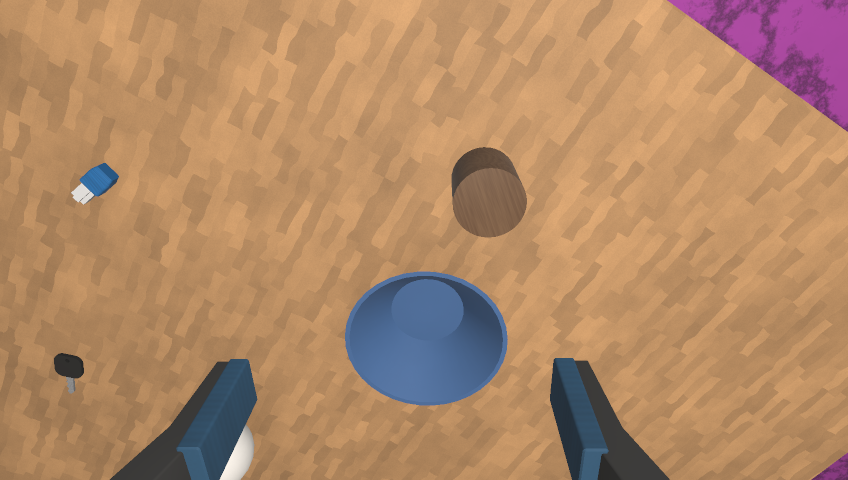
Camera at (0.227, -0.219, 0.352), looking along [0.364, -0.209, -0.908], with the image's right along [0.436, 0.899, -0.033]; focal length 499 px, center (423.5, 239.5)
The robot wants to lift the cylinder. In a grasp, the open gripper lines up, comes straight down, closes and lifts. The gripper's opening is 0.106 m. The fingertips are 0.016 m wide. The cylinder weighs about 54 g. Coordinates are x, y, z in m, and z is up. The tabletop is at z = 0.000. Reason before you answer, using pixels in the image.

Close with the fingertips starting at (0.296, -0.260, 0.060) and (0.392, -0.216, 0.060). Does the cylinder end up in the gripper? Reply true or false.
Open fingertips: (426, 157) and (552, 259)
Their height above the table: 0.060 m
Way in: clear.
Between the pads: nothing. They close 0.008 m short of it.
Answer: false
